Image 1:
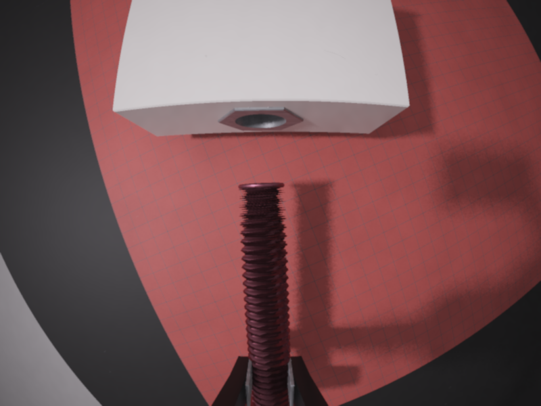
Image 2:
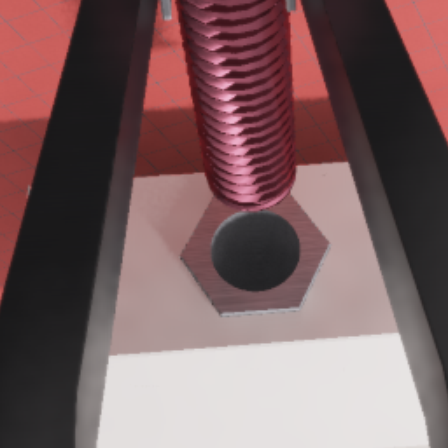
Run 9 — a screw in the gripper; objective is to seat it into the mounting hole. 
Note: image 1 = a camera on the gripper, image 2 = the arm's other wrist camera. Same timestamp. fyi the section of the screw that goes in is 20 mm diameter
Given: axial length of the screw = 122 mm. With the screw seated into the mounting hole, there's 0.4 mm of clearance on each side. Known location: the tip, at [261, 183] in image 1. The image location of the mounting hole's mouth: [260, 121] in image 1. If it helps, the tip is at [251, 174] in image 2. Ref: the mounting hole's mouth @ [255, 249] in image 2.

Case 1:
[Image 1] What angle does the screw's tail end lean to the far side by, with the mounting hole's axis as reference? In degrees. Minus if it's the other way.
+1
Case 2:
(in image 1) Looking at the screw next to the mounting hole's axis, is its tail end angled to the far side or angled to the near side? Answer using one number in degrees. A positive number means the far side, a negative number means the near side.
+1
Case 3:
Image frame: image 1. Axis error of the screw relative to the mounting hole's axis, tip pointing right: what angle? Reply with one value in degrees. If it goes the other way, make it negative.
-2
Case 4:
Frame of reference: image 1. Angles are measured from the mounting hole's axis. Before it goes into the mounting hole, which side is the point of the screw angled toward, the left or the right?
It's angled toward the left.
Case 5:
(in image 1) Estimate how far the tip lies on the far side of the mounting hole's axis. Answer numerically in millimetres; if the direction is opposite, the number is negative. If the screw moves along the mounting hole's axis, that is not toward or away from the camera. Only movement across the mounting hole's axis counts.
+5.3
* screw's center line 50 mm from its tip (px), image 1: [266, 300]
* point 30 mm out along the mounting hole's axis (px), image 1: [261, 195]
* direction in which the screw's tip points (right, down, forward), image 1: [-0.04, -1.00, -0.03]
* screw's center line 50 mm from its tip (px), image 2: [235, 28]
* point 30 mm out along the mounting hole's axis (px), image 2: [252, 183]
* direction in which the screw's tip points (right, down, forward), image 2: [0.06, 0.65, 0.76]
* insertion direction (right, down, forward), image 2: [0.03, 0.64, 0.77]
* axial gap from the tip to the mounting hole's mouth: 25.0 mm
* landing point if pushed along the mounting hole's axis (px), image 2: [253, 228]
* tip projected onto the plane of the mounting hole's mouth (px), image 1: [260, 125]
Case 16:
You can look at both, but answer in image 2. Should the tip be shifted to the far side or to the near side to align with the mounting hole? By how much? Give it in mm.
near side, 5.3 mm
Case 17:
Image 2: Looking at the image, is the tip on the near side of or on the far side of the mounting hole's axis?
far side
